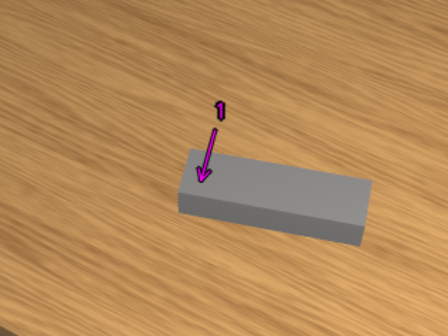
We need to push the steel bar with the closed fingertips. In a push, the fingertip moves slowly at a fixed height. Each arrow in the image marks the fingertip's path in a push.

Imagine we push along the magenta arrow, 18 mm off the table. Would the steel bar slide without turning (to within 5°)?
No.
